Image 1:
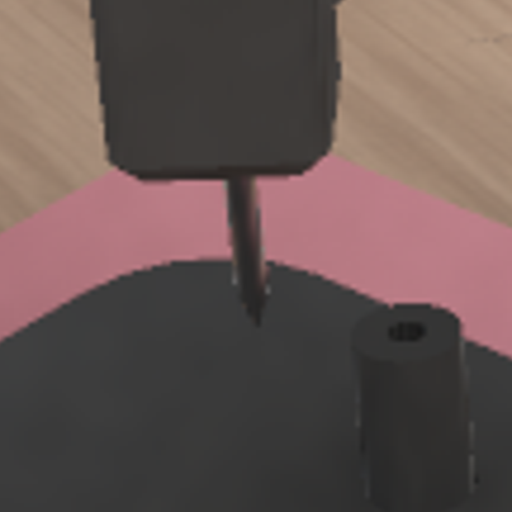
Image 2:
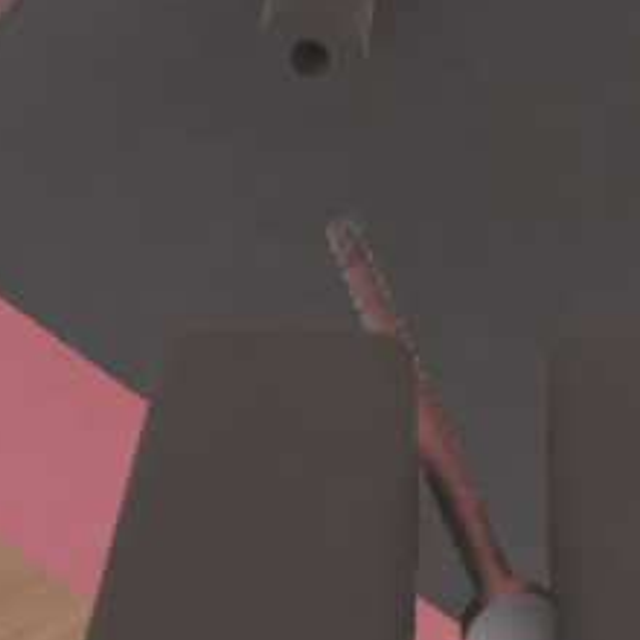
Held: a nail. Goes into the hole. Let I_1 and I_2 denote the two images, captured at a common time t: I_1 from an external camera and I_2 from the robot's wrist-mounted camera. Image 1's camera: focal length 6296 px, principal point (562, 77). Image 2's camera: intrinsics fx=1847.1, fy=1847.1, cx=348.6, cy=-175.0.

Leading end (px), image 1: (257, 324)
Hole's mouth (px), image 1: (406, 331)
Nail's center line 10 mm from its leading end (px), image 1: (243, 213)
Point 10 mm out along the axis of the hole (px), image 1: (394, 193)
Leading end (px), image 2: (332, 204)
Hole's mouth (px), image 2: (309, 58)
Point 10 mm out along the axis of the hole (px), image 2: (294, 137)
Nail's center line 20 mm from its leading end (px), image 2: (410, 388)
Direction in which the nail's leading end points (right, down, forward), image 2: [-0.21, -0.29, 0.93]
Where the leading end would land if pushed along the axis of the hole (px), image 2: (334, 189)
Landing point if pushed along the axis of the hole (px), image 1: (259, 348)
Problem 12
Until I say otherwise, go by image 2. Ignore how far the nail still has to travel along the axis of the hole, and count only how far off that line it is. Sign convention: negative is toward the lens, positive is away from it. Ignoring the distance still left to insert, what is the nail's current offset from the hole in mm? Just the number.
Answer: 8.7
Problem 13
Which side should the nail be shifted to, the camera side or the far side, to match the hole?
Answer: The camera side, 8.7 mm.
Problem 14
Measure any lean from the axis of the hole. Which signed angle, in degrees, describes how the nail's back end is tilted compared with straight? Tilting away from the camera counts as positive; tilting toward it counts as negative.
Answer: -4°
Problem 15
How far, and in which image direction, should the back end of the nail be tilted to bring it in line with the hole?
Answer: 15° to the left
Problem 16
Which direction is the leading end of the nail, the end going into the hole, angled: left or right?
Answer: left
